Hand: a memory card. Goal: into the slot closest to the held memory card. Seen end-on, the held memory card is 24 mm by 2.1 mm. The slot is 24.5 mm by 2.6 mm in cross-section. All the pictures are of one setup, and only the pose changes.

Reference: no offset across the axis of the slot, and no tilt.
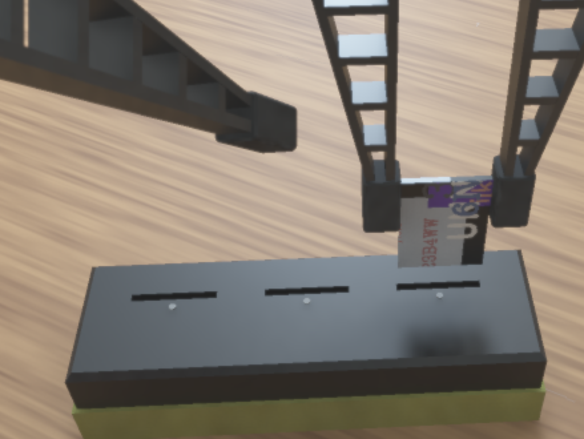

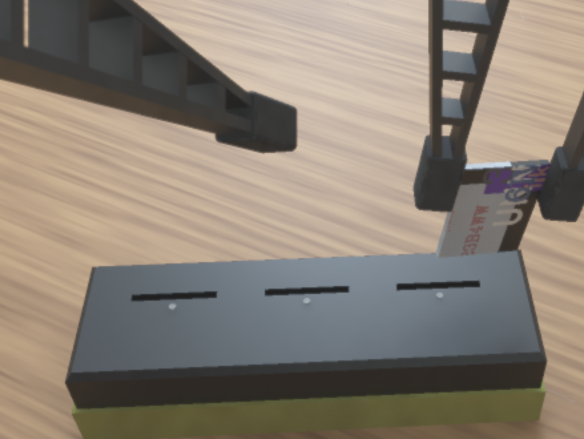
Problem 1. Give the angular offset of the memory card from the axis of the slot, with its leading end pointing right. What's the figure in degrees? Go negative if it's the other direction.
-9

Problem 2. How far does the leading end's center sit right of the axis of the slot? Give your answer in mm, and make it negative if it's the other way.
+9.9

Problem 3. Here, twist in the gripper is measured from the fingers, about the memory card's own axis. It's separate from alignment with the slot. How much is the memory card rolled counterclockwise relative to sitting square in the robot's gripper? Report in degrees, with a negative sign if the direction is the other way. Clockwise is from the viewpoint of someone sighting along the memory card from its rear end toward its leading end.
+12

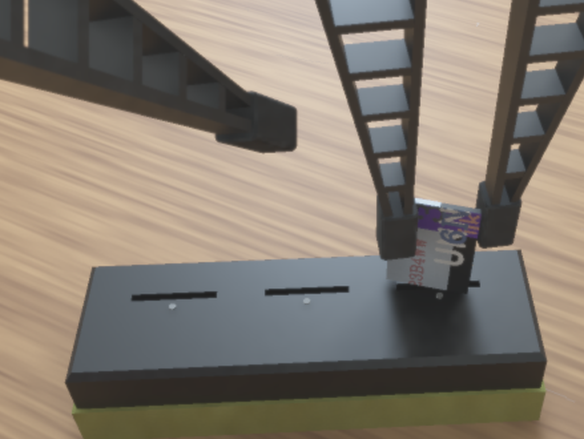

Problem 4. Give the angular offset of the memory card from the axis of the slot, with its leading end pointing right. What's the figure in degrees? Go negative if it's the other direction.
-2

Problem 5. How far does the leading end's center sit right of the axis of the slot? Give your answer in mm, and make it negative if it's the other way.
-3.2

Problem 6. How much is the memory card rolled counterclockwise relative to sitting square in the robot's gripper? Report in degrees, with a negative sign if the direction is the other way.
-21

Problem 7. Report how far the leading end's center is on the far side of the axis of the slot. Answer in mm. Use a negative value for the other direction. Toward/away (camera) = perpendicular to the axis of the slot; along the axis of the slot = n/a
-0.5

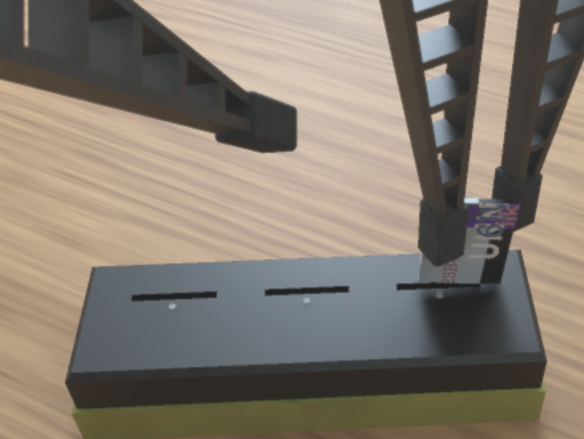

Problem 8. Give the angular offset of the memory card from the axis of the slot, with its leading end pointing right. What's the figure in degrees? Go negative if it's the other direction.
-4

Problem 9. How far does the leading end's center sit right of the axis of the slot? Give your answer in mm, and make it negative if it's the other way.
+5.9

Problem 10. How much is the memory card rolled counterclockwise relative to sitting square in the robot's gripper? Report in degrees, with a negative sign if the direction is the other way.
-31

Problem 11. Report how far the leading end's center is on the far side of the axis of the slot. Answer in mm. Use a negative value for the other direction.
+1.2

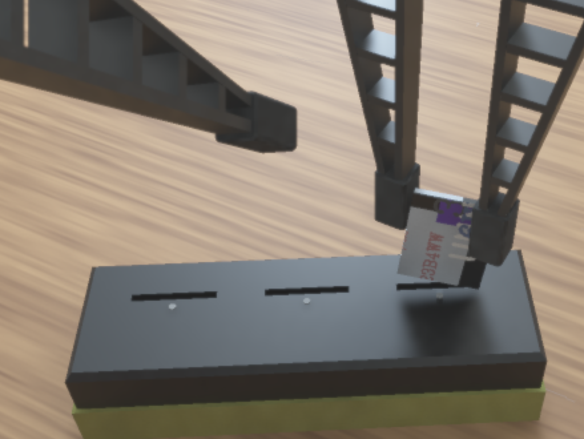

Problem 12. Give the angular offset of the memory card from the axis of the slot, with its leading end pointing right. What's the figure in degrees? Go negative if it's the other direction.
-7

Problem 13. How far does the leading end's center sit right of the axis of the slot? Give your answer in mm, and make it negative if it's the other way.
-0.2

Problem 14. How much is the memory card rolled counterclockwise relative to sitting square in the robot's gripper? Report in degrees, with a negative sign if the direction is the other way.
+20

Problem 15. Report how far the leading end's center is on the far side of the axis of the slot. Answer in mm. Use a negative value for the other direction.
0.0

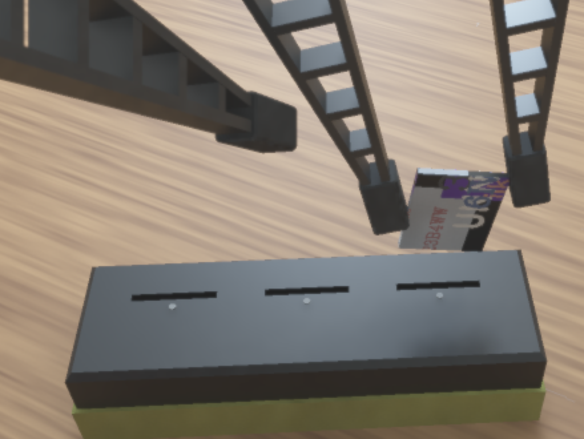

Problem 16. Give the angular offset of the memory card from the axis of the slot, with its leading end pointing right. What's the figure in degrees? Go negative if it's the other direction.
-8

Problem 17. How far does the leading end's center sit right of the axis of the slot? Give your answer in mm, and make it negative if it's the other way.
-0.3

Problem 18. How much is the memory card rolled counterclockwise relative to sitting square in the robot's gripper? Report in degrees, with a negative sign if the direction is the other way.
-2

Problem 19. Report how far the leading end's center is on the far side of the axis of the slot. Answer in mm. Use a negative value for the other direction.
+2.5
